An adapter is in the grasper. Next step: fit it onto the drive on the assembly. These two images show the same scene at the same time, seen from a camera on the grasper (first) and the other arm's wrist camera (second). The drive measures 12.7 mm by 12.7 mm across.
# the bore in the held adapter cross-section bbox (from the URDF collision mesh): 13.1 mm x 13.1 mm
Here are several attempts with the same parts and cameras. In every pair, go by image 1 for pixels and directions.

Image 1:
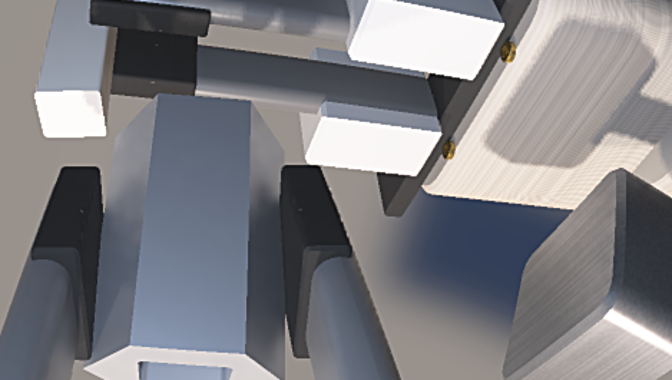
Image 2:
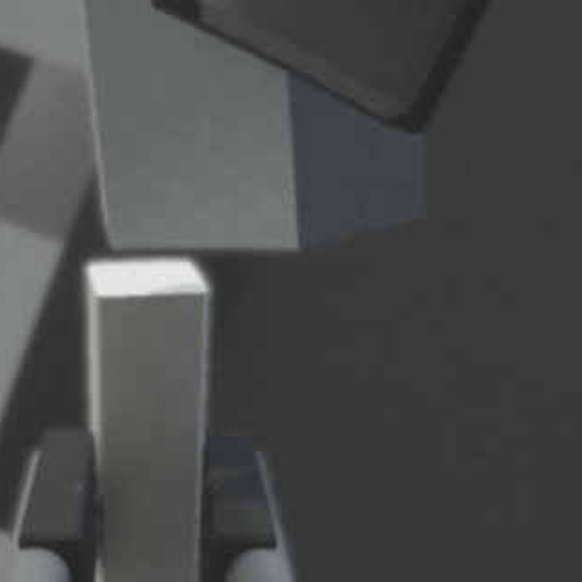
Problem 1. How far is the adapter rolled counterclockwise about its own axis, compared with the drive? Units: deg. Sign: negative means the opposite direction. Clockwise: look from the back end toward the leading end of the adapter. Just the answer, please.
-3

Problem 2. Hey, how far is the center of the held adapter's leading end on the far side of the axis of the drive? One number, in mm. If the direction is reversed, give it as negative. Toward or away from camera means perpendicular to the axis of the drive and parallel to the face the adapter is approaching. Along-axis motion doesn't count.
-8.7

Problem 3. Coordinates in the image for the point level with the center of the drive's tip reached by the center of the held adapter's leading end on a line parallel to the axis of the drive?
[199, 91]

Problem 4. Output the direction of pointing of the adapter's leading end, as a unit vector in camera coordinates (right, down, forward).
[0.06, -0.84, 0.54]

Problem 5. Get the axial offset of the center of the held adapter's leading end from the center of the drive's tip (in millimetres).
12.7

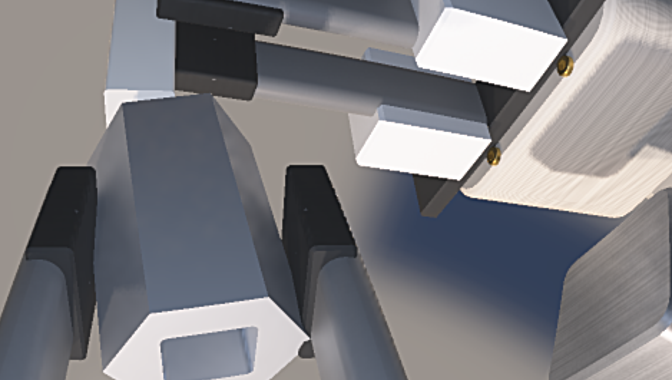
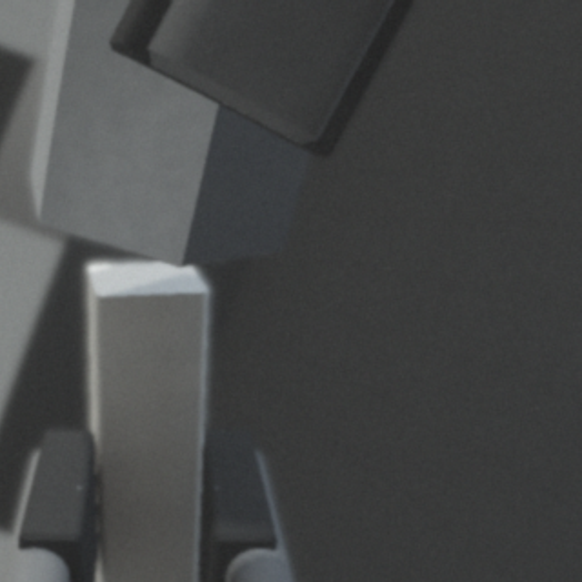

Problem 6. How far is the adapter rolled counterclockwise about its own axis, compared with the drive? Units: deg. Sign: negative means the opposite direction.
3

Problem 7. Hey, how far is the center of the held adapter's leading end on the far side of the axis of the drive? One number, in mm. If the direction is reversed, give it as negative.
0.1

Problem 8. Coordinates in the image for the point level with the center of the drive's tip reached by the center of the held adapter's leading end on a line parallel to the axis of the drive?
[169, 115]

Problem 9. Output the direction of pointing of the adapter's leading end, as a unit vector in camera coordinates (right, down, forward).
[-0.16, -0.70, 0.70]

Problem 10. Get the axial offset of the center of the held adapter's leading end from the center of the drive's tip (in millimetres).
9.0

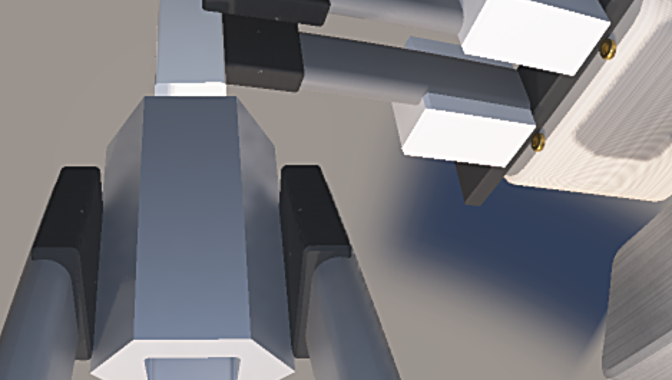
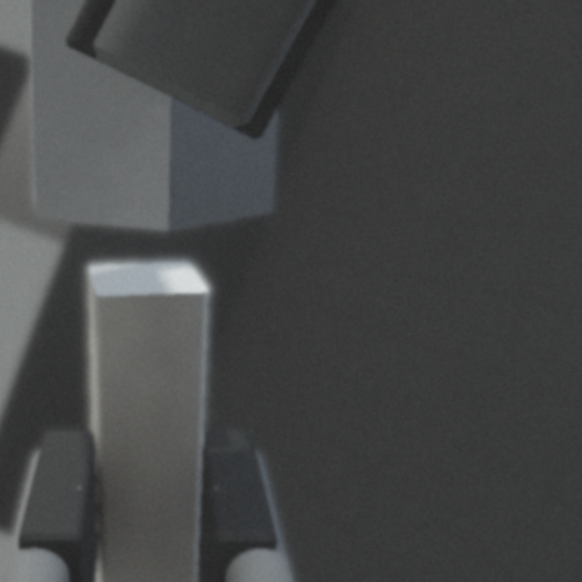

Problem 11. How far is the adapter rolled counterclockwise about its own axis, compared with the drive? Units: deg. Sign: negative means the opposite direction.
0

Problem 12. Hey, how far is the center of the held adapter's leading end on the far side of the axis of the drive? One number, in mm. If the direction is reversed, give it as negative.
0.0

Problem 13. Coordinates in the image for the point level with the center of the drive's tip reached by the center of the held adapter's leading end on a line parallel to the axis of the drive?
[190, 107]

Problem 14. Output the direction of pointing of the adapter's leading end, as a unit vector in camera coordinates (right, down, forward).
[-0.01, -0.81, 0.59]

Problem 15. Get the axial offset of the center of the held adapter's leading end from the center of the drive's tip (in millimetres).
8.9

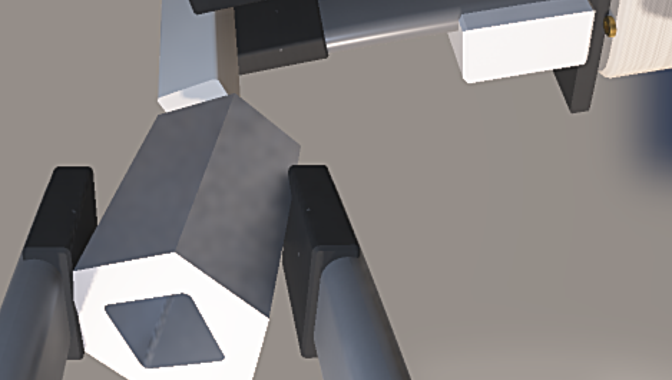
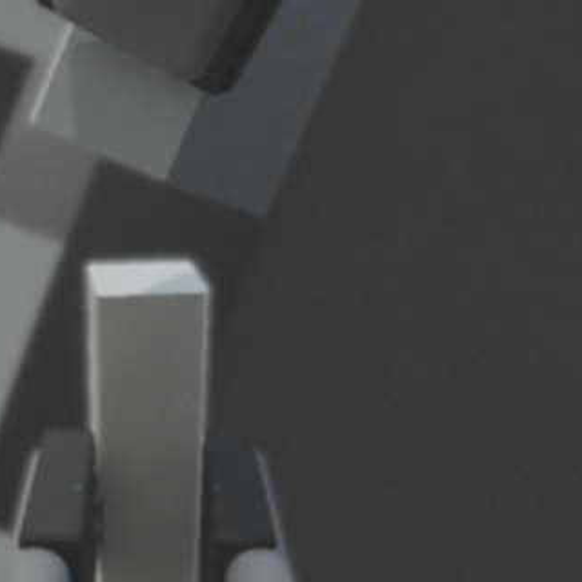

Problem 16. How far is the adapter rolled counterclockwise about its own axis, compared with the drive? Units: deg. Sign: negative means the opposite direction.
0

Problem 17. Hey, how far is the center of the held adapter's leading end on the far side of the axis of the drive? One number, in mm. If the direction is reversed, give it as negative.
-0.4

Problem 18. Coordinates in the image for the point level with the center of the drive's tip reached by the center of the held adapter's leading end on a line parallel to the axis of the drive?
[221, 106]

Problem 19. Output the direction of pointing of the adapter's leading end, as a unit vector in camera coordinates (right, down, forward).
[0.21, -0.56, 0.80]

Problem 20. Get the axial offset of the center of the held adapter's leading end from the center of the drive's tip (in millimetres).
13.8

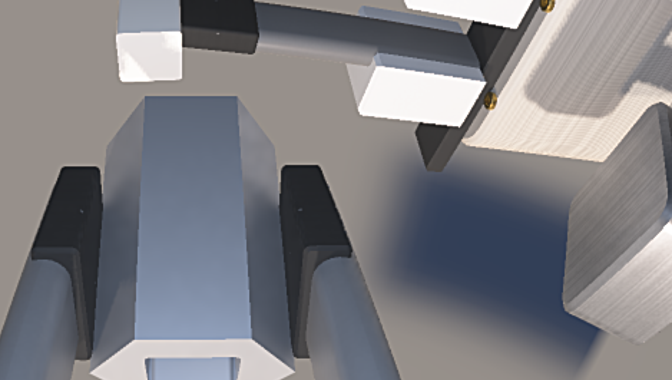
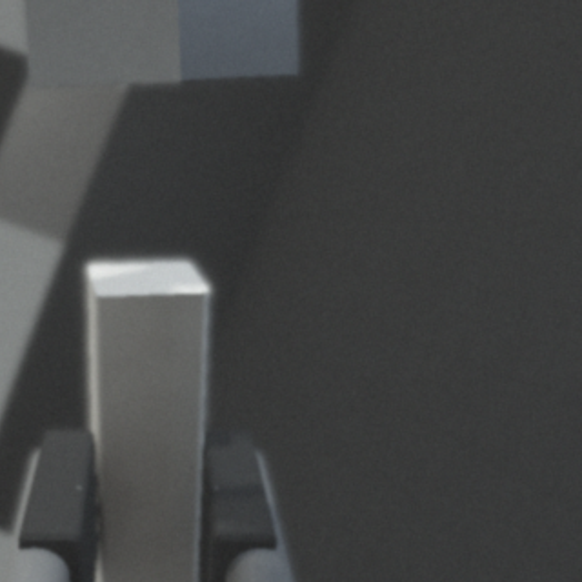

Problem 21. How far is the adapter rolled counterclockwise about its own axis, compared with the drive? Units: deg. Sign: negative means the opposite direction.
0

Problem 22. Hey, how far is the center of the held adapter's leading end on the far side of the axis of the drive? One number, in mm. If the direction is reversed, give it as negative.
0.2

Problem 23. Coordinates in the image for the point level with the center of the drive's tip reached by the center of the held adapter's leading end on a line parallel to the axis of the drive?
[186, 57]

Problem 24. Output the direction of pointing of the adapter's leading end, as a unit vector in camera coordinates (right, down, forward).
[-0.01, -0.81, 0.59]

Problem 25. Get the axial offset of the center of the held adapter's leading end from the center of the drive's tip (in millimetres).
23.7
